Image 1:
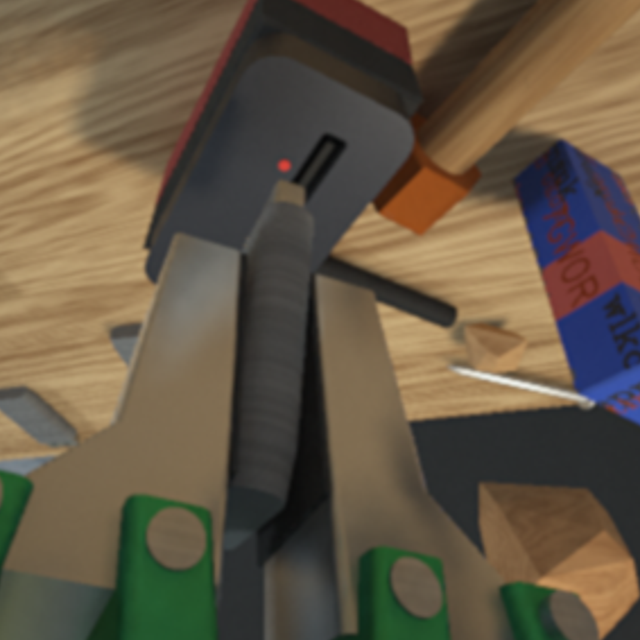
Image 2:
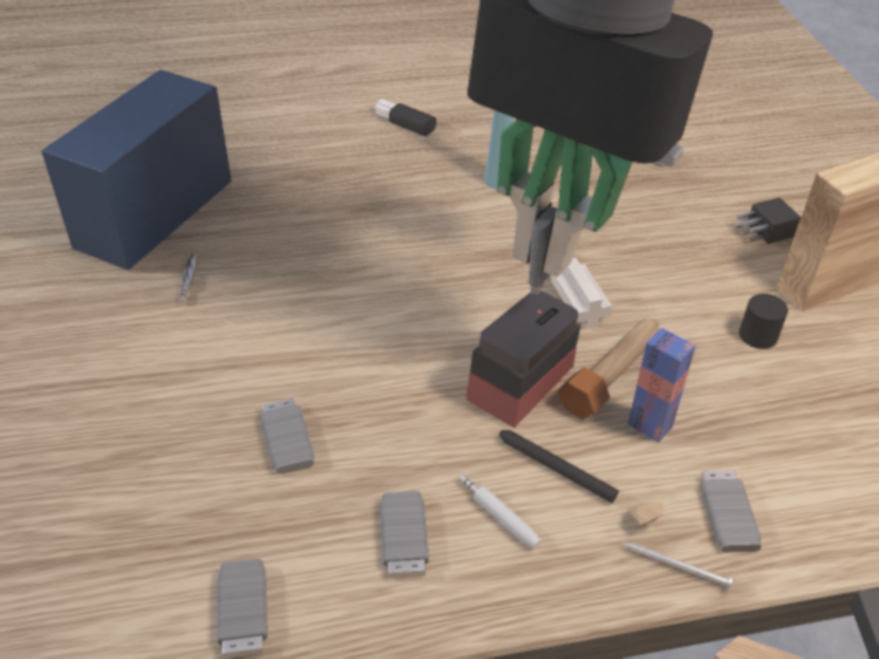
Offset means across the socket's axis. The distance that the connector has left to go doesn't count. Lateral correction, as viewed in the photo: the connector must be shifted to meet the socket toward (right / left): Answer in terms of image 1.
Right
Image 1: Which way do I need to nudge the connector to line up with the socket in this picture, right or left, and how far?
Right, 6 mm
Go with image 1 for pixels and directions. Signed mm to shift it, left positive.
-6 mm
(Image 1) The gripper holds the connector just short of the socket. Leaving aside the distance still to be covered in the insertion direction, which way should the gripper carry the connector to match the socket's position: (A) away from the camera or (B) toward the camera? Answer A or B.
A
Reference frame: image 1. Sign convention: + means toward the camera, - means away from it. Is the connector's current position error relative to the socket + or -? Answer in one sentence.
The error is +.
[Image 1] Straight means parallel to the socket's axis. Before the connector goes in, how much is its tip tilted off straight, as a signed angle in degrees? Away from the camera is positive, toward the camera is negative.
-5°
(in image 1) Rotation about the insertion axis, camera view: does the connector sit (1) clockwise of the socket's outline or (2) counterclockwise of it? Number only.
2
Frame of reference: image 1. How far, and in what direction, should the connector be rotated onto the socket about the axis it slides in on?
7 degrees clockwise
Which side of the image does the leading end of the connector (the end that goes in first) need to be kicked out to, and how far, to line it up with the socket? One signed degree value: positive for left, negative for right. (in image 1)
4°
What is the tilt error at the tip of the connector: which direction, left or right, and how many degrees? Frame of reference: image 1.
Right, 4°
